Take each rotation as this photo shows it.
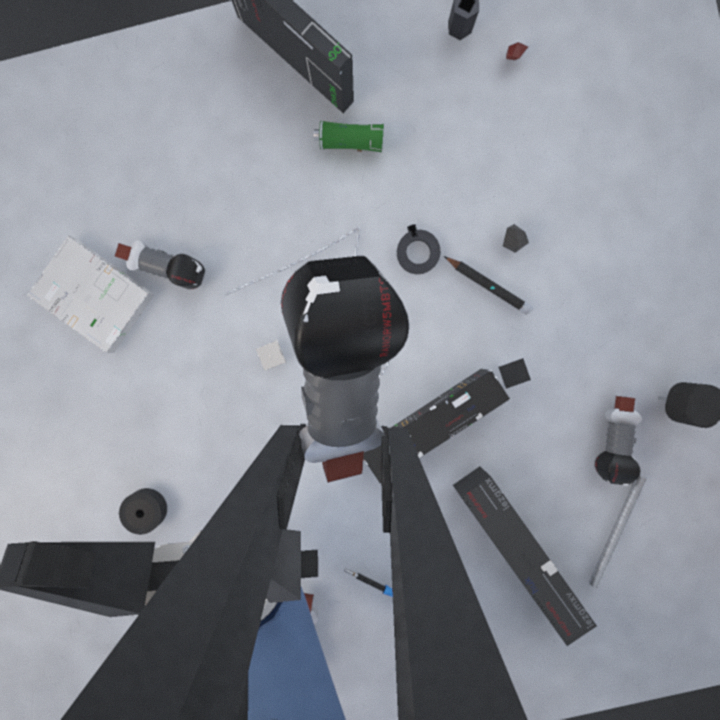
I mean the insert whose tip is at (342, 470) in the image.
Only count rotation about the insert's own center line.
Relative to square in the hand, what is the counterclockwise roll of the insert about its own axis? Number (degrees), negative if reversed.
+20
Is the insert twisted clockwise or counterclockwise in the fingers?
Counterclockwise
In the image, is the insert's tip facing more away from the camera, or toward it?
Away
